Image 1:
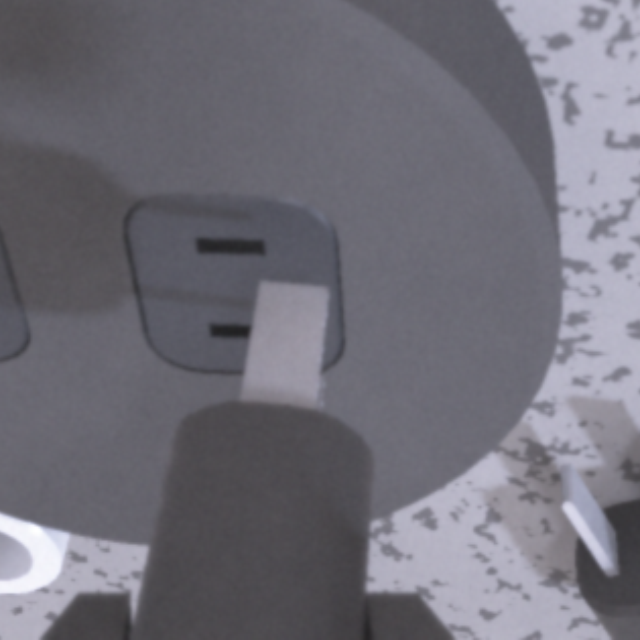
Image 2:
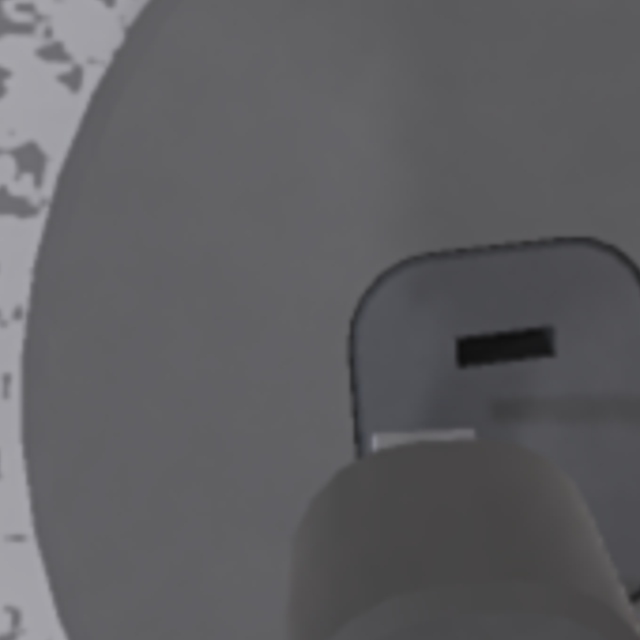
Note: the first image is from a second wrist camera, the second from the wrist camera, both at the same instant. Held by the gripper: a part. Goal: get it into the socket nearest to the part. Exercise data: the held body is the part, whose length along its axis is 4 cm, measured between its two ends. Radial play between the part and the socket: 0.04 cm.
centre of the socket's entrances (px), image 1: (236, 290)
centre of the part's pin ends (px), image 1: (293, 332)
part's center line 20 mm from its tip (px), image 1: (268, 512)
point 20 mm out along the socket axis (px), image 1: (206, 452)
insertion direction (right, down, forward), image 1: [0.13, -0.63, 0.77]
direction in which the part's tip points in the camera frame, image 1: [0.13, -0.63, 0.77]
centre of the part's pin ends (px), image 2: (423, 540)
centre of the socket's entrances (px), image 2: (512, 437)
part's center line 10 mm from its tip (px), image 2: (433, 601)
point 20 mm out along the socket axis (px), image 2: (550, 541)
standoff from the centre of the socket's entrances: 8.0 mm
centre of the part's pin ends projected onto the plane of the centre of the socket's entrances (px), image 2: (415, 498)
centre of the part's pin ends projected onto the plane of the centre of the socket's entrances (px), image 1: (301, 270)

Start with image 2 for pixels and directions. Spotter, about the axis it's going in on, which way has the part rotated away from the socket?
Clockwise

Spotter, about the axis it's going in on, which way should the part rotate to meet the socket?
Counterclockwise

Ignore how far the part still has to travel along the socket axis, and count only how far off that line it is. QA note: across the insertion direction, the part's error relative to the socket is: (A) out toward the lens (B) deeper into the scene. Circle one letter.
B

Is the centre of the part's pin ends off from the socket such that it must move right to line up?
yes

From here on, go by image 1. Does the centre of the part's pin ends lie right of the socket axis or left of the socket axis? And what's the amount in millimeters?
6.2 mm right

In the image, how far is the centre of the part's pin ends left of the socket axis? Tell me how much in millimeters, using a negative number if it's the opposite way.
-6.2
